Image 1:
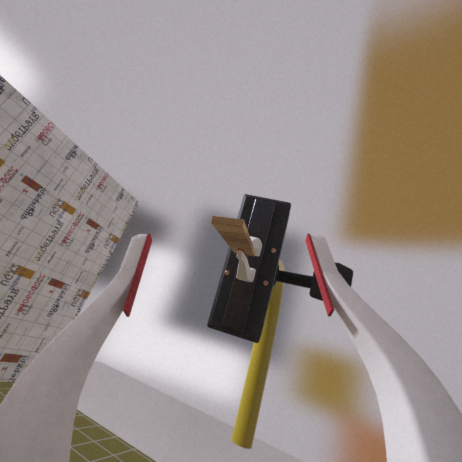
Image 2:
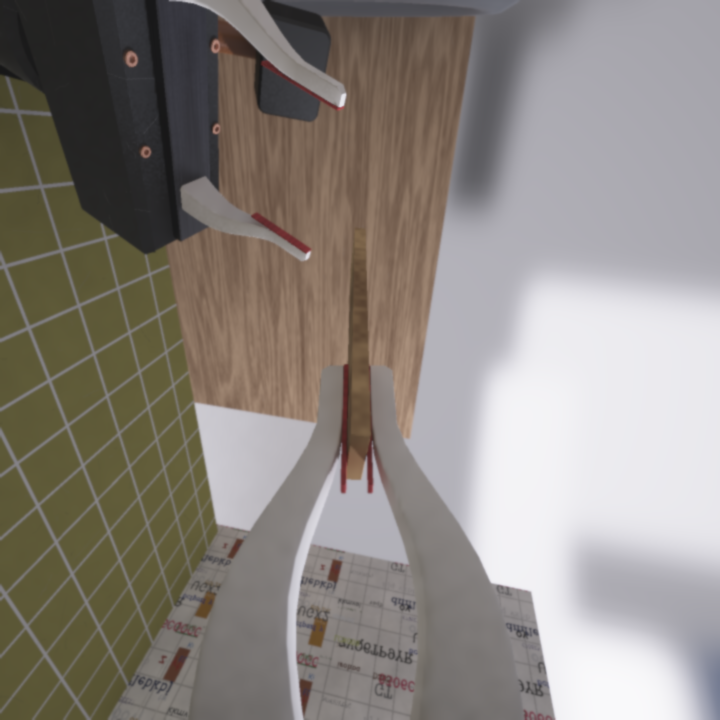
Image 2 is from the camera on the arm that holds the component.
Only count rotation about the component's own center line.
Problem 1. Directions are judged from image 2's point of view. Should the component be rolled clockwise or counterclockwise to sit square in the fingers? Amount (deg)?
counterclockwise, 5.6 degrees
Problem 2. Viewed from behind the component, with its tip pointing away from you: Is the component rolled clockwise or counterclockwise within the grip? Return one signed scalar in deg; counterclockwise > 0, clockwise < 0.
-5.6
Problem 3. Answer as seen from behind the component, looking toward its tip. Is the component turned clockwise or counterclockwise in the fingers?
clockwise
